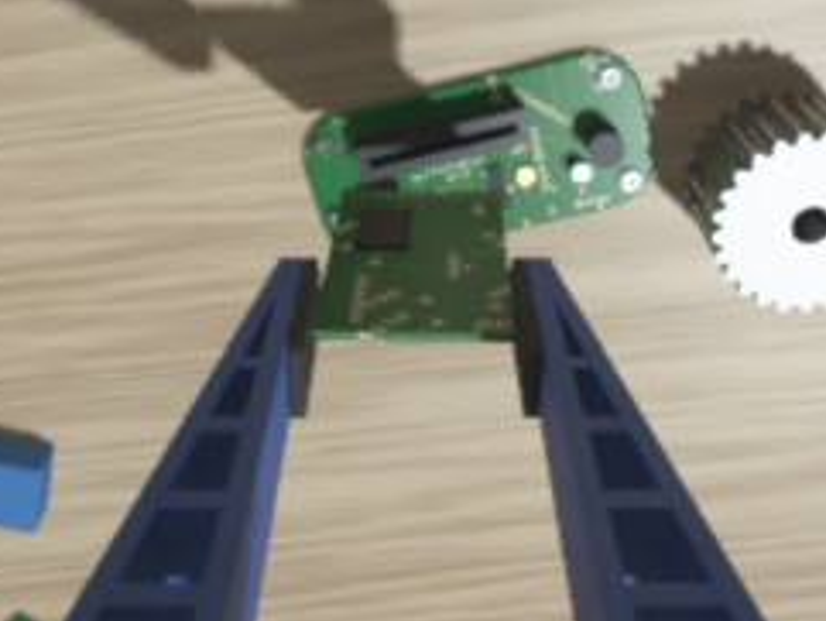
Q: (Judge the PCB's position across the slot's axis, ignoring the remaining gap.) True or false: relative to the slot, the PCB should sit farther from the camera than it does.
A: False

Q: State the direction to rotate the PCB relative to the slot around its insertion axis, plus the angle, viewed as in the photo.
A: counterclockwise, 15°

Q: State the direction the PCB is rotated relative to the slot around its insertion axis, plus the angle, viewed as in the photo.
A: clockwise, 15°

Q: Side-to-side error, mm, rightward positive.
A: -4 mm

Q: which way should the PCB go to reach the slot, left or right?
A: right
